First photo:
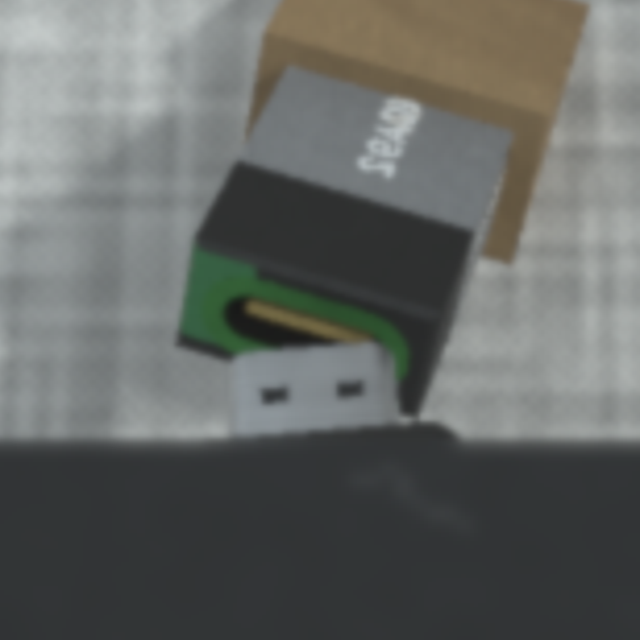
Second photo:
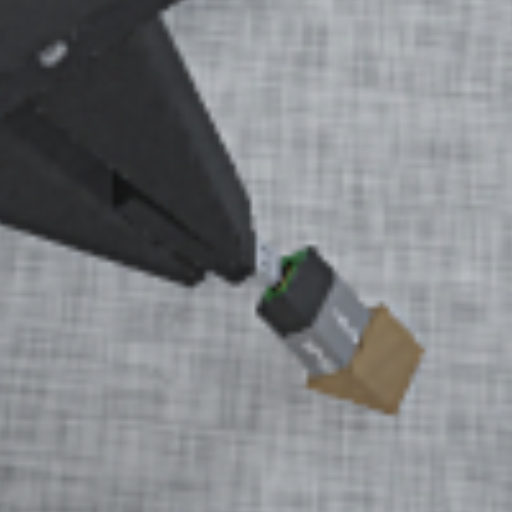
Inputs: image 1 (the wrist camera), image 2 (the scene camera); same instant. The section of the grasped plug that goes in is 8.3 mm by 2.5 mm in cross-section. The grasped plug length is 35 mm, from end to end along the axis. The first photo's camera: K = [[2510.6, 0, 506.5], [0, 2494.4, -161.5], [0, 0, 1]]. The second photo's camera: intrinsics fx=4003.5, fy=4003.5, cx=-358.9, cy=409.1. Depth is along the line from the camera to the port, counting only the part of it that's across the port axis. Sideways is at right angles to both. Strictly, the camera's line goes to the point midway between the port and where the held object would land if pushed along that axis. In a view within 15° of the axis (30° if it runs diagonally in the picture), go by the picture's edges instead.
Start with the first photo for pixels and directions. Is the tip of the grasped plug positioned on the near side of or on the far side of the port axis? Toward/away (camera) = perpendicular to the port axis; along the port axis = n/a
near side
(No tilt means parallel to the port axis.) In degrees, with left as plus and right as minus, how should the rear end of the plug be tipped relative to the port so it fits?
+19°
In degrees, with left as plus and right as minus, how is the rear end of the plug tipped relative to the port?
-19°
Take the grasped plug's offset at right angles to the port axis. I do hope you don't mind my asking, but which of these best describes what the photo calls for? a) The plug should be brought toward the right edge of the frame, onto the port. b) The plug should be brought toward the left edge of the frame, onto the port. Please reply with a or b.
b
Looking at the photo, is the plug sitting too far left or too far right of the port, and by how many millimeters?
Too far right, 0.9 mm
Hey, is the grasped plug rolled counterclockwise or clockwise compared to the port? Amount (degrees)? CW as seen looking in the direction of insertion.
counterclockwise, 11 degrees
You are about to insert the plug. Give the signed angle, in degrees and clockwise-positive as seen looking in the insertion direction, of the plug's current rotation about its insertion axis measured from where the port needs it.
-11°
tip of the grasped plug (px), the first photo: [310, 362]
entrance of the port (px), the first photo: [304, 334]
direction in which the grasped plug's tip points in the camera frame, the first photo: [-0.11, -0.54, 0.83]
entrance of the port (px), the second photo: [282, 276]
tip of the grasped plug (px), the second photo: [274, 268]
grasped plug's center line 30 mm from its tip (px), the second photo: [145, 191]
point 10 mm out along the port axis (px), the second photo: [245, 235]
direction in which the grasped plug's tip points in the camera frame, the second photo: [0.78, 0.41, 0.47]
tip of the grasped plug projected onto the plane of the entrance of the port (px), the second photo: [283, 279]
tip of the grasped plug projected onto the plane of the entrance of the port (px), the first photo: [325, 328]
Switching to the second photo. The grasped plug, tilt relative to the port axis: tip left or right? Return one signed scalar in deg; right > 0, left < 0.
14
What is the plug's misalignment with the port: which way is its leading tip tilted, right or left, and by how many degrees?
Right, 14 degrees
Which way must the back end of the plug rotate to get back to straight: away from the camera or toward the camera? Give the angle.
Away from the camera, 14°
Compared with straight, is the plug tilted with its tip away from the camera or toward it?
It's tilted with its tip away from the camera.
